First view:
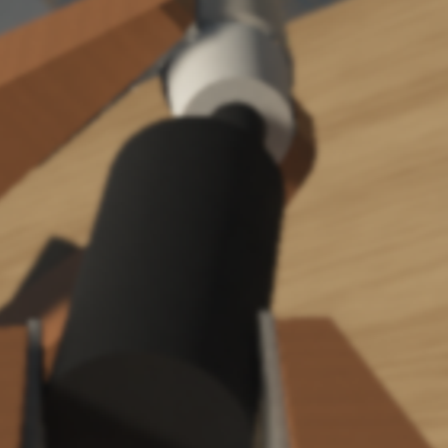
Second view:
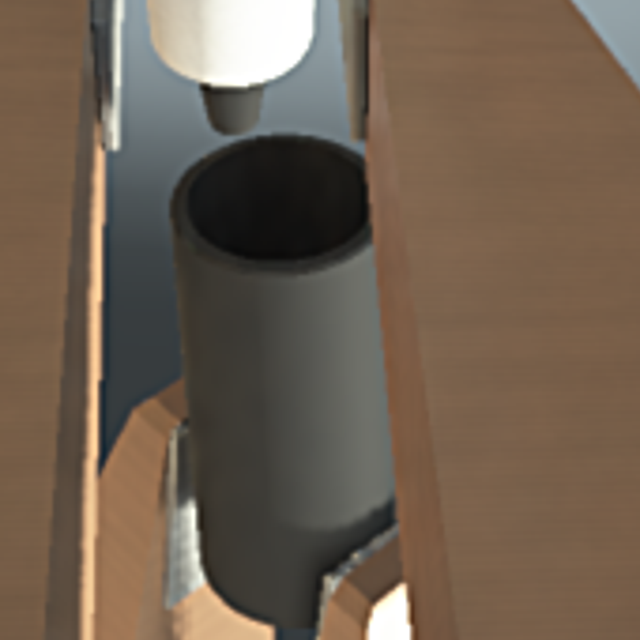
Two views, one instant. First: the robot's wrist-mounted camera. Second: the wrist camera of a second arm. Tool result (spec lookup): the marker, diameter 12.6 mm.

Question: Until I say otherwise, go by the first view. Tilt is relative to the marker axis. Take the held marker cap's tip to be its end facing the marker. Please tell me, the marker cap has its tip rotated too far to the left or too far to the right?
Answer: Too far to the right.
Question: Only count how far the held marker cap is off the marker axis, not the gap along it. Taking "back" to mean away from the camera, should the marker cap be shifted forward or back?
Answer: back
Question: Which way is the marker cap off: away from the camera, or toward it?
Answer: toward
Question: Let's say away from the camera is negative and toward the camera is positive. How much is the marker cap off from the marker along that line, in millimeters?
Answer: +0.9 mm
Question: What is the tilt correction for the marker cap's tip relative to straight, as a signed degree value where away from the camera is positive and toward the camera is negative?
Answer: +4°
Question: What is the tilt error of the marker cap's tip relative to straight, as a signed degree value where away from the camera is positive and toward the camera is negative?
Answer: -4°
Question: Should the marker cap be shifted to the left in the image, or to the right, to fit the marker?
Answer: It should be shifted to the right.
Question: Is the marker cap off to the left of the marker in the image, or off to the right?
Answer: It's off to the left.
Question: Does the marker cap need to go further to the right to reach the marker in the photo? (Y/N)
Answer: Y
